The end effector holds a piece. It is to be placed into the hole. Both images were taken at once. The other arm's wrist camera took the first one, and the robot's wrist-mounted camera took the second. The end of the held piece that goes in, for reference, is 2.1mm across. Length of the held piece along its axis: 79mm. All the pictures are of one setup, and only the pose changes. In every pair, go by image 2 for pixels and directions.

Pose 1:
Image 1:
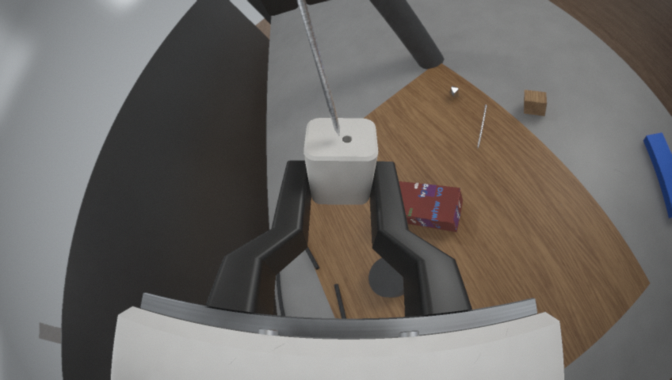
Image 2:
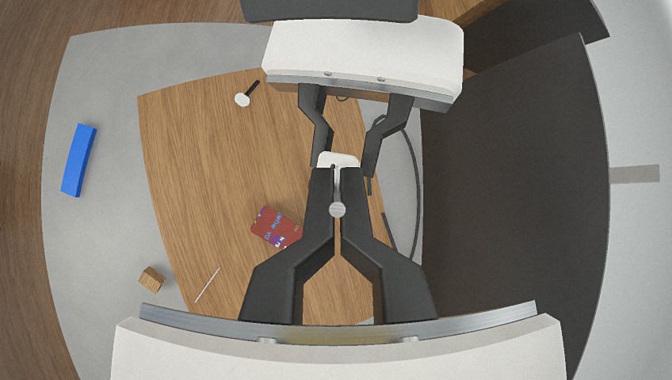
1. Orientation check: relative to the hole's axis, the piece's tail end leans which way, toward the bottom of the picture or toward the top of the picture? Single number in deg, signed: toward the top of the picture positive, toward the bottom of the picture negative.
-15
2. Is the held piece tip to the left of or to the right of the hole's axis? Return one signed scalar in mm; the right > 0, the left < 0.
+3
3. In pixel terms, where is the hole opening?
[333, 166]
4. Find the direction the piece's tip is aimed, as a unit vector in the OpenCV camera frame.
[0.00, -0.24, 0.97]
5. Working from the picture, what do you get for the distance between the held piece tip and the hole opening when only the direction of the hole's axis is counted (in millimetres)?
2 mm

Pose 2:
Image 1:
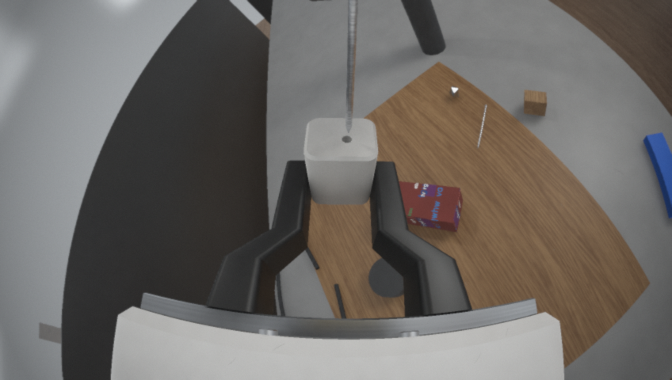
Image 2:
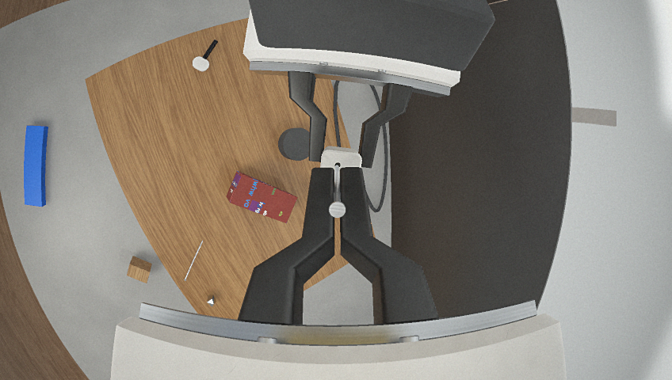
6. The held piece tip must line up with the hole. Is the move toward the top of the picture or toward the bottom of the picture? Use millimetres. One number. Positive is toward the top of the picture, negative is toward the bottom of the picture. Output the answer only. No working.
0
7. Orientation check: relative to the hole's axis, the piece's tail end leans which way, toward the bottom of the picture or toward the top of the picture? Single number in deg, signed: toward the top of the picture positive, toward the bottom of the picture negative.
0
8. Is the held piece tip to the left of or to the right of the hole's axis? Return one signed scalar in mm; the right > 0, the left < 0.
0
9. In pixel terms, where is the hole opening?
[337, 165]
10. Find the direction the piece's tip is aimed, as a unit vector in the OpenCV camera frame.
[0.00, -0.24, 0.97]
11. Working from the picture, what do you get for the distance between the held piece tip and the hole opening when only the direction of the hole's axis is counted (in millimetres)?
3 mm

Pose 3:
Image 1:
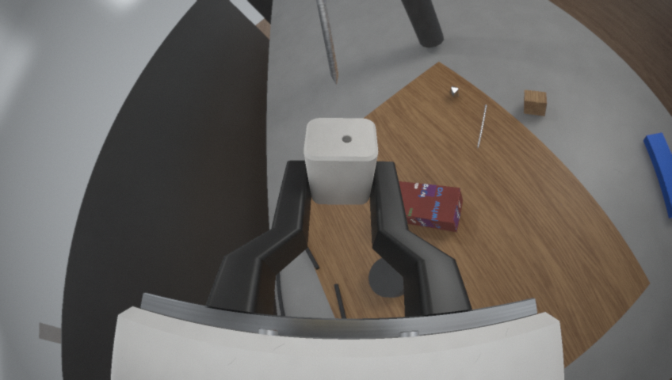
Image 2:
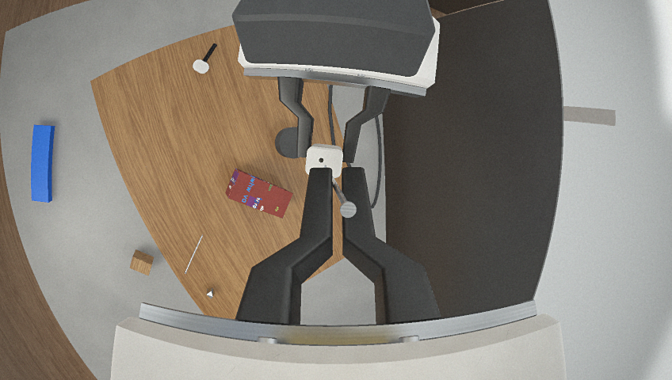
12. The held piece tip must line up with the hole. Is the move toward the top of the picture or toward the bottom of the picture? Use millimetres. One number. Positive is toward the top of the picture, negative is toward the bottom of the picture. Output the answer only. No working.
0
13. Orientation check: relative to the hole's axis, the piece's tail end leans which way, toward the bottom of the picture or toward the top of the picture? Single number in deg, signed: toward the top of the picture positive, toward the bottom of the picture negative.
0
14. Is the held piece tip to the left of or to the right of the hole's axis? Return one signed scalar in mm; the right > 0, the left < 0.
+3
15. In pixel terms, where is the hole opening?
[321, 160]
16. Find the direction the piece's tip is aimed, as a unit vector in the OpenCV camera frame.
[-0.12, -0.25, 0.96]
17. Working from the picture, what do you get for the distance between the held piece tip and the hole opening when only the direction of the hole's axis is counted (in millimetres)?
22 mm

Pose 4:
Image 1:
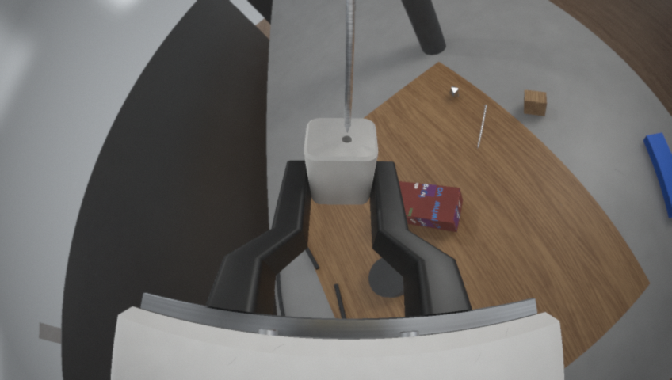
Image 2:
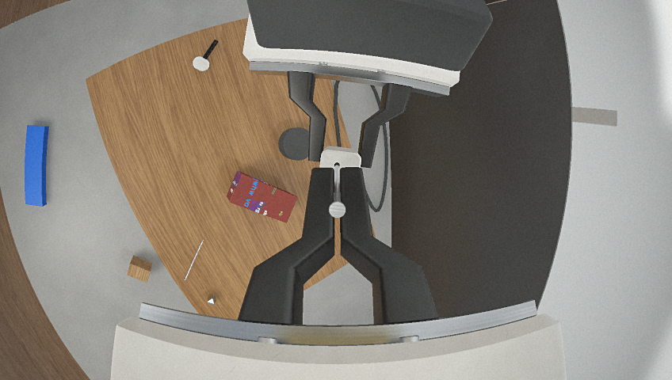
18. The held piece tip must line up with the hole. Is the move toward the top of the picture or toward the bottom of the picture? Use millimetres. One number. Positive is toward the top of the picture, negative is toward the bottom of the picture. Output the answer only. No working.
0
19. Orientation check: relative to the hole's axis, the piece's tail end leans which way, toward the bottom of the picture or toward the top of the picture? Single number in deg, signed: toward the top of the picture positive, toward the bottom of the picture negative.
0
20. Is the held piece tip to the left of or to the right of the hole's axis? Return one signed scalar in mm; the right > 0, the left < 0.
0
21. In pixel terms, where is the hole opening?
[337, 165]
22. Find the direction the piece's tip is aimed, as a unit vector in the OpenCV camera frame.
[0.00, -0.25, 0.97]
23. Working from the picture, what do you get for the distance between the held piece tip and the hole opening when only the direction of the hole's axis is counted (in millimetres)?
3 mm

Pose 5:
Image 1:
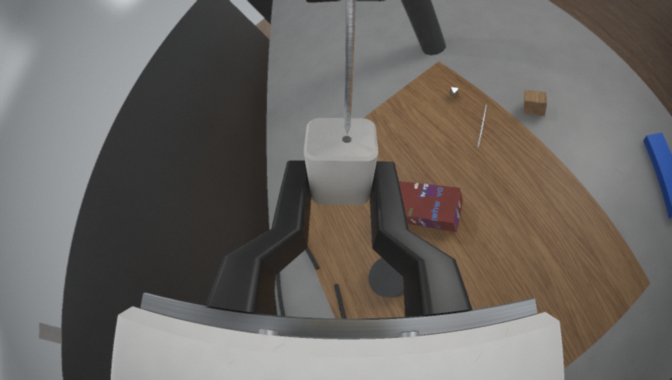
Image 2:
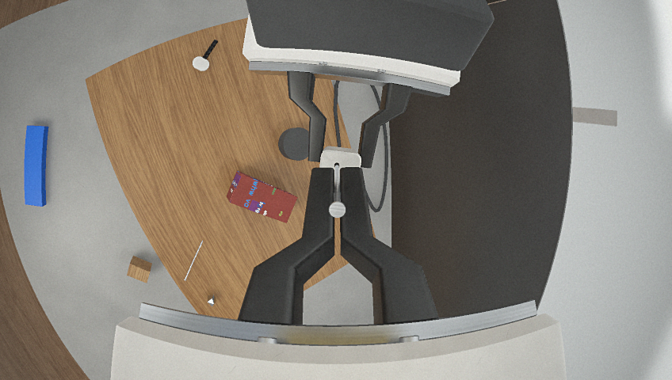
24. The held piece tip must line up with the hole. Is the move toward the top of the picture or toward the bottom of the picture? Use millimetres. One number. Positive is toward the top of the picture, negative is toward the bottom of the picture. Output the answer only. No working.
0
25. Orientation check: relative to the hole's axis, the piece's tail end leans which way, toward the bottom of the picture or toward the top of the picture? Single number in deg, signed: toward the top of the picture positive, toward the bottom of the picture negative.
0
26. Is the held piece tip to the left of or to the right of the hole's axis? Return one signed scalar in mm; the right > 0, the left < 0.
0
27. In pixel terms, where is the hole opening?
[336, 165]
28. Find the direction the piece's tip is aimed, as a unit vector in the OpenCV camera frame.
[0.00, -0.24, 0.97]
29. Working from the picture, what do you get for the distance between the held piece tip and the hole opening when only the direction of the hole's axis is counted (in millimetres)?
2 mm

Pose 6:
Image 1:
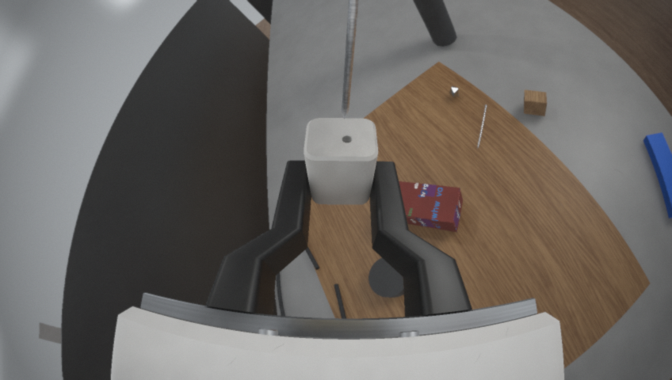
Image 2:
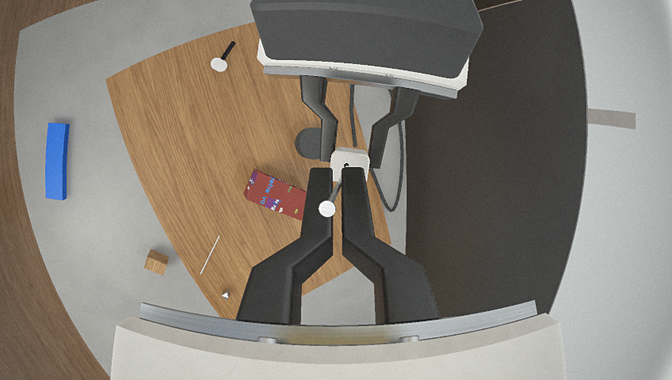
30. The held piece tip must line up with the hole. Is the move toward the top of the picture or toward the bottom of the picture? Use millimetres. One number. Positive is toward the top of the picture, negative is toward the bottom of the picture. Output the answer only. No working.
-1
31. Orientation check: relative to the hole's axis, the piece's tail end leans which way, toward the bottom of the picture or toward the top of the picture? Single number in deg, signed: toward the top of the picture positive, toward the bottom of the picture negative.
+1
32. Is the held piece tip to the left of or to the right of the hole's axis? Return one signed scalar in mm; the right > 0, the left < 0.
+1
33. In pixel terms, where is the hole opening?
[346, 165]
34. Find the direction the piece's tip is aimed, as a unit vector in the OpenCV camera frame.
[0.12, -0.24, 0.96]
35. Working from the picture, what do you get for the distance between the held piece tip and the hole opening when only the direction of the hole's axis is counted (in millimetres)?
10 mm
